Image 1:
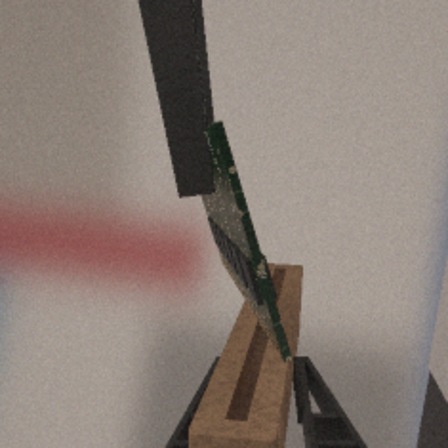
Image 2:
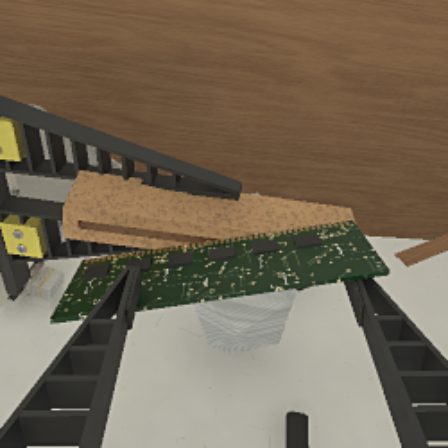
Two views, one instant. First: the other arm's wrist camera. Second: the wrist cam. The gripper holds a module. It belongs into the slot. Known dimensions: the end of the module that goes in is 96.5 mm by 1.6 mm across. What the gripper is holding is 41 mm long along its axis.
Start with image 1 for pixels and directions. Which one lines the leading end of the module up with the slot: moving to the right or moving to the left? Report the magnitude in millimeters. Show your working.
Leading end at x=246, y=296, slot at x=265, y=319
Gap along the axis ≈ 5.5 mm
Pushed straight in, it lands at x=246, y=317
Its miss has a component of 19.7 px to the left
Scale that way ≈ 3.91 px/mm
Offset = 19.7 / 3.91 = 5.0 mm
Answer: right, 5.0 mm

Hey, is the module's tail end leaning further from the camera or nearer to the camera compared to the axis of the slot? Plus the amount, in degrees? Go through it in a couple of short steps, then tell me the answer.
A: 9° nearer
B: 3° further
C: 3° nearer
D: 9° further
If it were straight, the module would be seen about 71° from end-on
It's seen about 74° from end-on
Its tail end leans 74 - 71 = 3° further from the camera, so its leading end points nearer to the camera
Answer: B

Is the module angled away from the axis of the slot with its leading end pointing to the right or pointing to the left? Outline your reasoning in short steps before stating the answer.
Leading end at x=246, y=296
20 mm back along its center line: x=223, y=221
If it were straight, that would be at x=248, y=218
The difference has a component of 25.2 px to the left
At about 4.09 px/mm, that's 25.2 / 4.09 = 6.2 mm
Its tail end leans asin(6.2 / 20) = 18° that way, so its leading end points to the right
Answer: right

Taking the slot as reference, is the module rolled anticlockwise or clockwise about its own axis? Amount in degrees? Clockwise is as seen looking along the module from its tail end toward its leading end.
anticlockwise, 17°

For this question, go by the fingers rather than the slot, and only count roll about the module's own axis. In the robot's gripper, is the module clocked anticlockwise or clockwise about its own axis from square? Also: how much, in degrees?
anticlockwise, 8°

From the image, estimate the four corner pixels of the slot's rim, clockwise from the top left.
x=275, y=268, x=286, y=268, x=247, y=420, x=225, y=418

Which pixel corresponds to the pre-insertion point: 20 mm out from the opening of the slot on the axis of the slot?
x=268, y=242

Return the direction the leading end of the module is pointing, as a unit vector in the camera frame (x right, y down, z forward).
[0.28, 0.92, 0.26]

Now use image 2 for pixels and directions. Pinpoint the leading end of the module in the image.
x=217, y=241

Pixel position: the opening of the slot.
x=213, y=242

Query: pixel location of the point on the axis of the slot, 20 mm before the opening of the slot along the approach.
x=211, y=280

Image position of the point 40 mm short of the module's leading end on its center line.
x=219, y=295

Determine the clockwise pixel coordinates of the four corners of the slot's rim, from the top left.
x=79, y=220, x=343, y=255, x=341, y=263, x=79, y=228

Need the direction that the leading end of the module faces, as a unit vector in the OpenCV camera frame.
[-0.03, -0.31, 0.95]

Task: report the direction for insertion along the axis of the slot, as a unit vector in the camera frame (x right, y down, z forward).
[0.02, -0.59, 0.81]

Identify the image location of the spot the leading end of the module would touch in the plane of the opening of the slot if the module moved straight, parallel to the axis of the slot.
x=217, y=231
